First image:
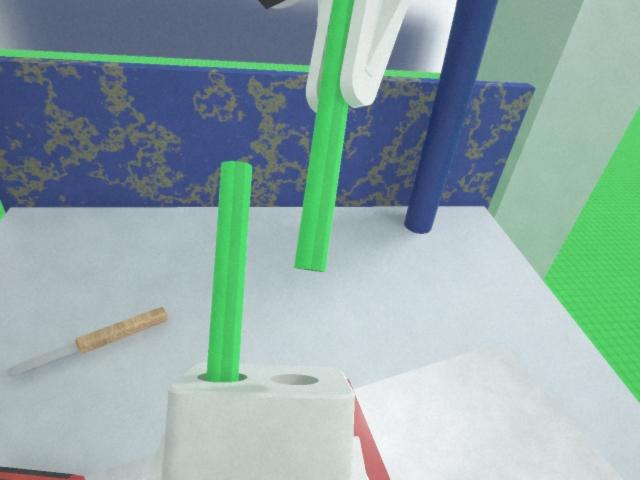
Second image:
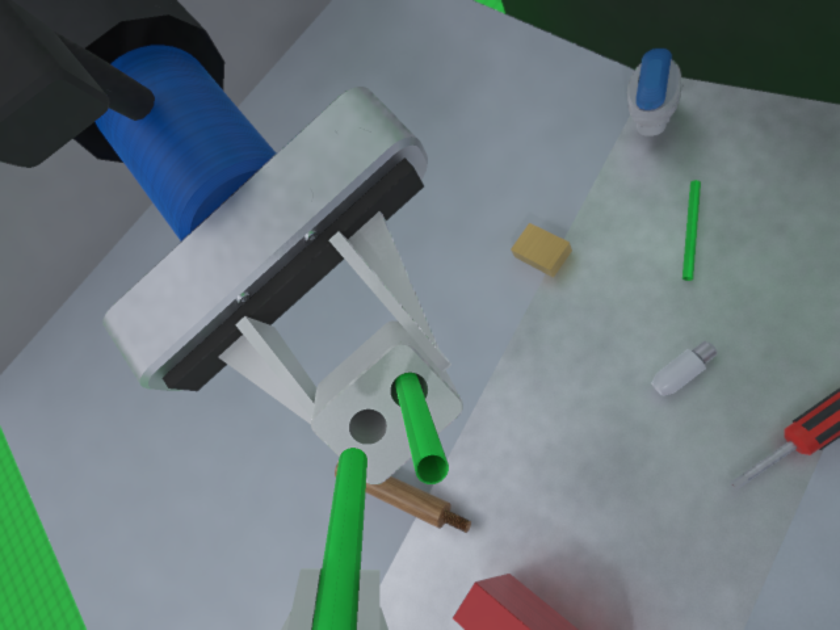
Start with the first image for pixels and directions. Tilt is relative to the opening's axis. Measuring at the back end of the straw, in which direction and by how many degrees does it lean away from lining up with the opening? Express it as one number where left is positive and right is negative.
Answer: -5°

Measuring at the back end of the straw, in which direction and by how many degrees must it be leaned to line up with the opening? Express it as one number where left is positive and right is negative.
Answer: +5°

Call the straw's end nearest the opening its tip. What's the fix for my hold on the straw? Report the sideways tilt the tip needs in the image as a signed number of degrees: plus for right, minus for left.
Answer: 5°

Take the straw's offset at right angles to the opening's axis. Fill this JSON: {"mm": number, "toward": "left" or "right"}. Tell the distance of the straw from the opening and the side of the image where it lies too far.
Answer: {"mm": 2, "toward": "right"}

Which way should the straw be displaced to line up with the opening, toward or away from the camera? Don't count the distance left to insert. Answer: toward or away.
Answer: away
